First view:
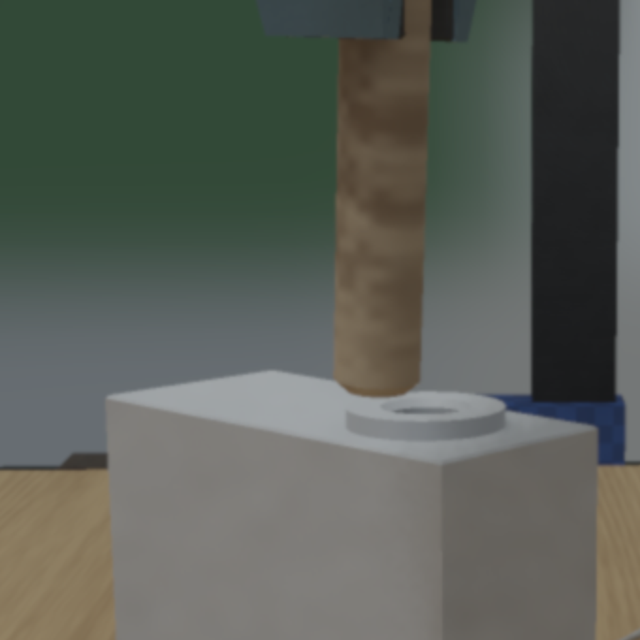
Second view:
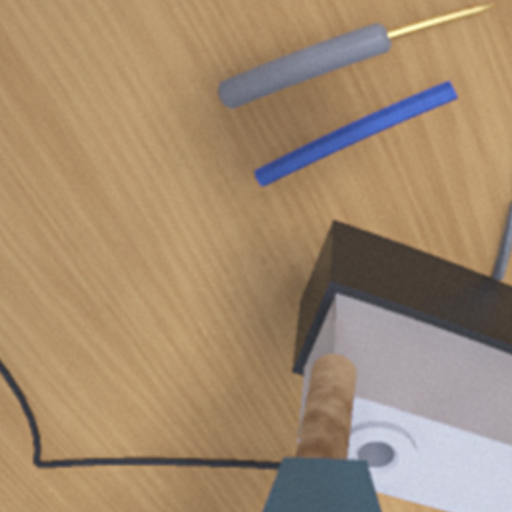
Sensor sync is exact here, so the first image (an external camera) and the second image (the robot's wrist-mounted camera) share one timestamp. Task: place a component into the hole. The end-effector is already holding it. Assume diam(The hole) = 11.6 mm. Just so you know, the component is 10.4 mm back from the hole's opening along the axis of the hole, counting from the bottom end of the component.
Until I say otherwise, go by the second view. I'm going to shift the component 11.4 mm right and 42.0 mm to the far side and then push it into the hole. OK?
Not yet. Swing the component's back end 3.4° right and 2.5° to the far side, pivoting on its tip. Then make that move, and guide it straight in.
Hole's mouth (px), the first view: (426, 405)
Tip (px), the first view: (377, 390)
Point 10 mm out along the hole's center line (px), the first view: (425, 343)
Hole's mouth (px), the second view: (376, 457)
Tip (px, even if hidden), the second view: (334, 368)
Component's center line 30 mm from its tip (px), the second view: (323, 446)
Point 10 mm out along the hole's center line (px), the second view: (376, 481)
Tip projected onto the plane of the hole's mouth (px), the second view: (335, 345)
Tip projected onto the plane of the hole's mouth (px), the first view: (378, 466)
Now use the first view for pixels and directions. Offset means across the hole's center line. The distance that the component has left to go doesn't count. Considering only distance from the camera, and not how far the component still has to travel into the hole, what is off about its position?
It is too close to the camera
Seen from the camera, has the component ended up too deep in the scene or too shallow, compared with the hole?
Too shallow
